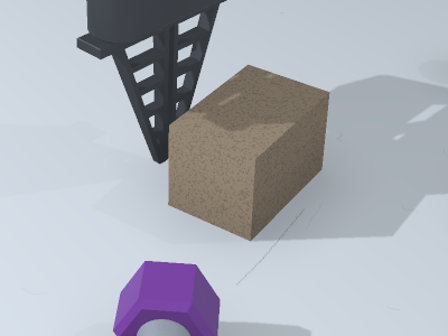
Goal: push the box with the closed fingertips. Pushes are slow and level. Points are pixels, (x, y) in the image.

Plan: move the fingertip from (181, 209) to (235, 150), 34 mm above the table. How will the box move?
It slides along with almost no turn.
